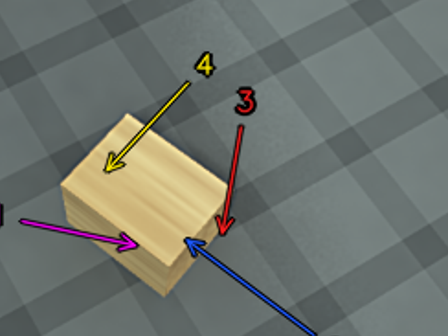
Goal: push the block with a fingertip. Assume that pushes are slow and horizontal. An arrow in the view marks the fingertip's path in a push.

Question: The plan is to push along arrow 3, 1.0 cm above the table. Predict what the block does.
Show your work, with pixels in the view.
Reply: The push goes from (241, 126) to (222, 232).
In the view, it goes mostly down.
The center of mass is at (146, 206).
The push's line passes right of the center of mass.
Pushing down, right of the center of mass, turns it clockwise.
Answer: It slides, and turns clockwise by about 40° (seen from above).
